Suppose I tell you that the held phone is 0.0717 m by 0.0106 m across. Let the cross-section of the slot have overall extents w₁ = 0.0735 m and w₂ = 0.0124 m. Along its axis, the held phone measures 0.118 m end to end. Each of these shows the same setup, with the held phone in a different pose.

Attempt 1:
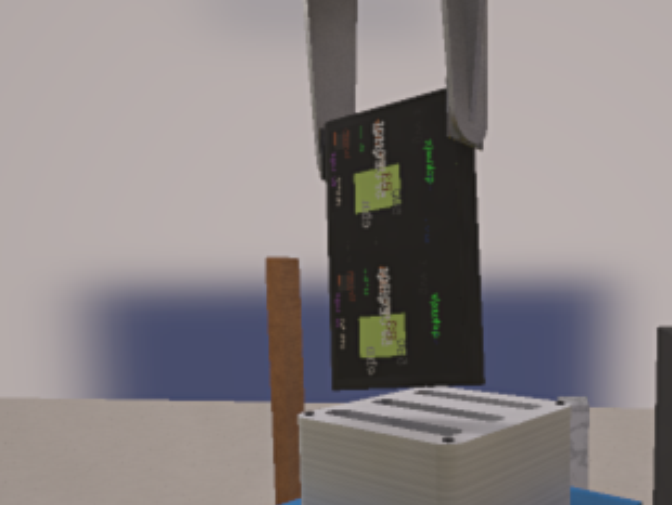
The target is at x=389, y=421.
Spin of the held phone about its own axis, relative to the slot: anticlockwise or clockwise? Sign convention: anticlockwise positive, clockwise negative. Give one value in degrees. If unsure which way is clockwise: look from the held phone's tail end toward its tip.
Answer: 10

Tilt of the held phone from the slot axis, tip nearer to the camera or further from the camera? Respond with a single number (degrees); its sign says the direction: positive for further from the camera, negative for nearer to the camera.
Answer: -10

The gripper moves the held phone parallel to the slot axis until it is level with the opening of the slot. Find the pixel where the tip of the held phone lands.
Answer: x=405, y=422

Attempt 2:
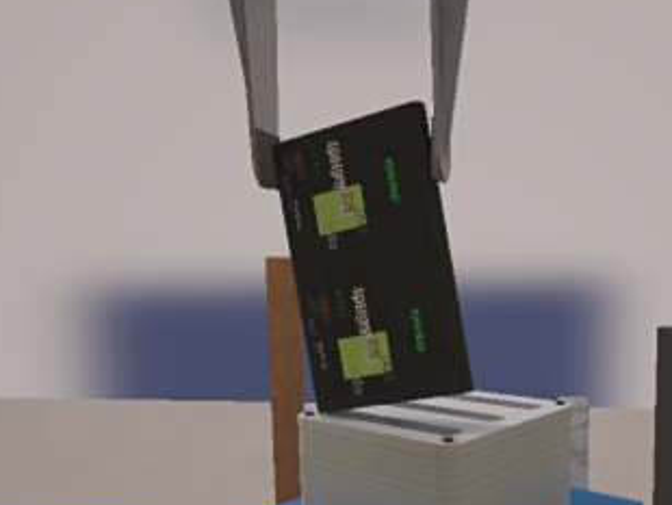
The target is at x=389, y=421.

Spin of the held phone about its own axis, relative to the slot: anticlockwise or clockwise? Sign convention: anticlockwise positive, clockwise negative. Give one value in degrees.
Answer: 19

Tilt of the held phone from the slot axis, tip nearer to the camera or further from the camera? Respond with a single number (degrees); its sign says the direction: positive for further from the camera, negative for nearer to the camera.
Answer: -6

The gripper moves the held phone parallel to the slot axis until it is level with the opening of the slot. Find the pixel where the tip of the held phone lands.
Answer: x=393, y=419

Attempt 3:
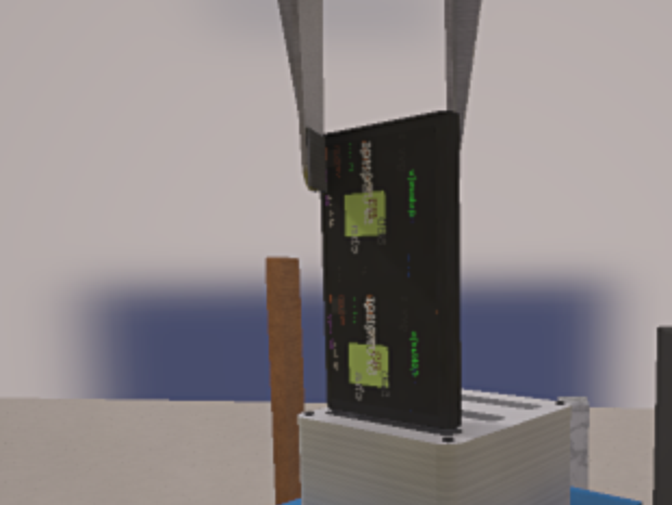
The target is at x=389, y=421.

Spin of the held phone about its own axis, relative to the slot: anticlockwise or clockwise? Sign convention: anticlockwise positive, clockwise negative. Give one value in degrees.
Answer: 0

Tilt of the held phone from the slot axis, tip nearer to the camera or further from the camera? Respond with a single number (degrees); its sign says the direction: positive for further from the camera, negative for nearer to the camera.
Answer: 0

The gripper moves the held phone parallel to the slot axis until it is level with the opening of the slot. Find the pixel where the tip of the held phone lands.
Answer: x=390, y=421

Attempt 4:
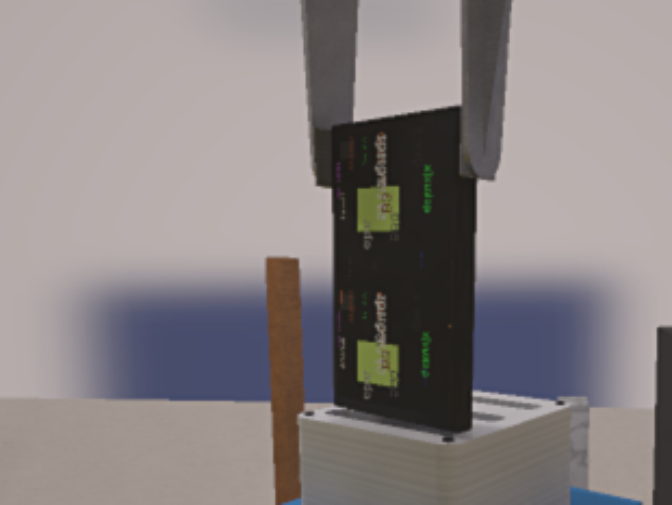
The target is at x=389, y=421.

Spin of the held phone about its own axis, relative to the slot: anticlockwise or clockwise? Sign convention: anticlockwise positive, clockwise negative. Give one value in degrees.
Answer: 0

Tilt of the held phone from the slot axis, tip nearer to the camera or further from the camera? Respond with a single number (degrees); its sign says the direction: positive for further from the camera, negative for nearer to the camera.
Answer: 1

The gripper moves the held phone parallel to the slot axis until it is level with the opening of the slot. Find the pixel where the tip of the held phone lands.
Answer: x=398, y=424

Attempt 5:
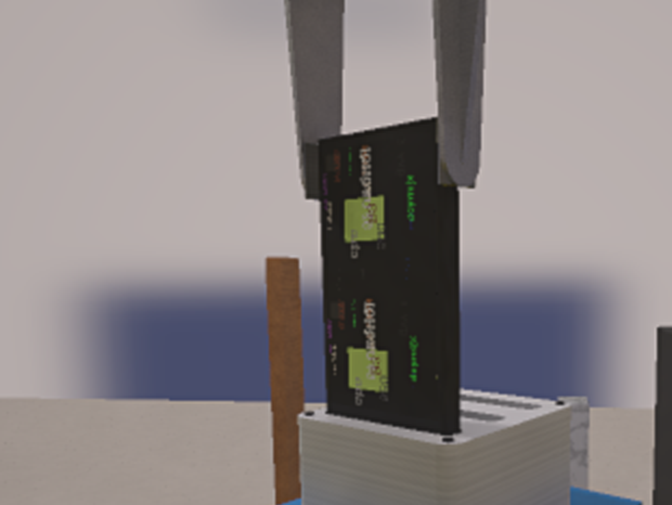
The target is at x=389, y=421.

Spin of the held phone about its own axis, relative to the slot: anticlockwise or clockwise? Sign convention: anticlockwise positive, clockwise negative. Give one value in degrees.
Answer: 0

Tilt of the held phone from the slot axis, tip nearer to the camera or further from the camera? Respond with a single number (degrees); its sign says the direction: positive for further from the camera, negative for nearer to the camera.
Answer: 0

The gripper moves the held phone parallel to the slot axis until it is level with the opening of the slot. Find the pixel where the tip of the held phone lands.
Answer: x=389, y=421

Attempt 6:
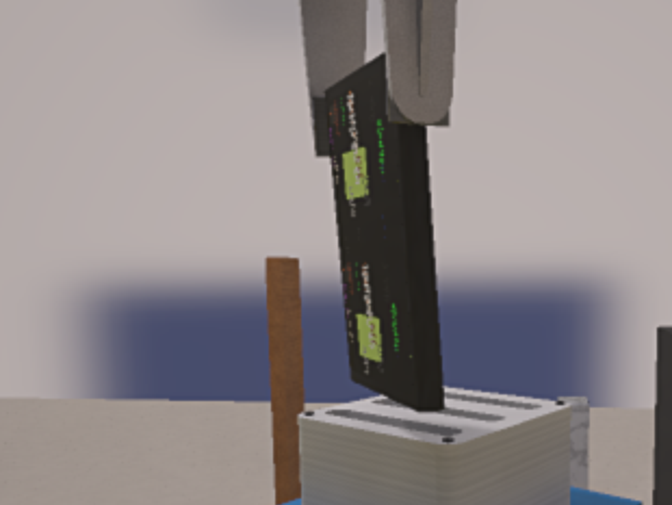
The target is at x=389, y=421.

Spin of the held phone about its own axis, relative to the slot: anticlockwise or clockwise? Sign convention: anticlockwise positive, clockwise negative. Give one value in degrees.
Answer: -23

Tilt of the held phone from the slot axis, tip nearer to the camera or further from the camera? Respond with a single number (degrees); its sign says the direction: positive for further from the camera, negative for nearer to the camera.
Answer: 3

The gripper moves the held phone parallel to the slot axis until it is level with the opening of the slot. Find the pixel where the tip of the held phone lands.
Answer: x=394, y=432

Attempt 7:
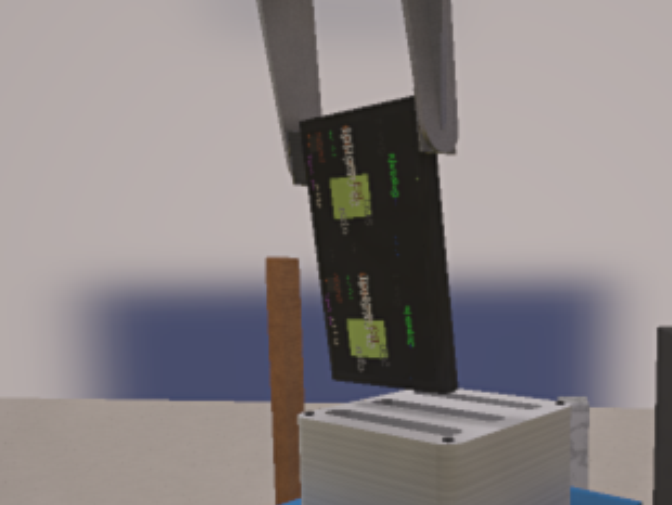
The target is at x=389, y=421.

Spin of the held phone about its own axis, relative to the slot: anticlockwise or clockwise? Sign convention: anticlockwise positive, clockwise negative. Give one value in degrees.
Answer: 1

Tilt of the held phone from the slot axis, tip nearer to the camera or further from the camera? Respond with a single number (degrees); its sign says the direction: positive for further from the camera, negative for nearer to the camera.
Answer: 5

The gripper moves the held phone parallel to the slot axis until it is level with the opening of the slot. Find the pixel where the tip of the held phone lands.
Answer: x=392, y=410

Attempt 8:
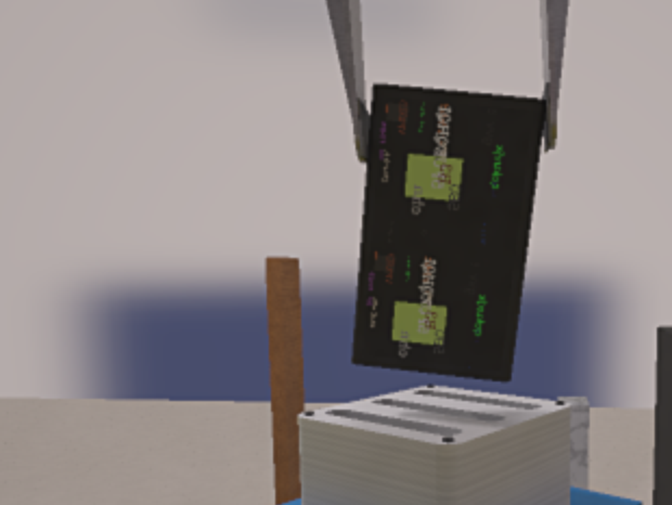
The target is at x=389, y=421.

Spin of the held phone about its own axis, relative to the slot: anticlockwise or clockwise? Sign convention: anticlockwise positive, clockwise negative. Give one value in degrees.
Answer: 35

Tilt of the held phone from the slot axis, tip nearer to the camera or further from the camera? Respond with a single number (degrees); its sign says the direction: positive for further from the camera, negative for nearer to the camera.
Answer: 6

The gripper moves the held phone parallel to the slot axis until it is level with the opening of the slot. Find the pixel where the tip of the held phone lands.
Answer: x=431, y=410
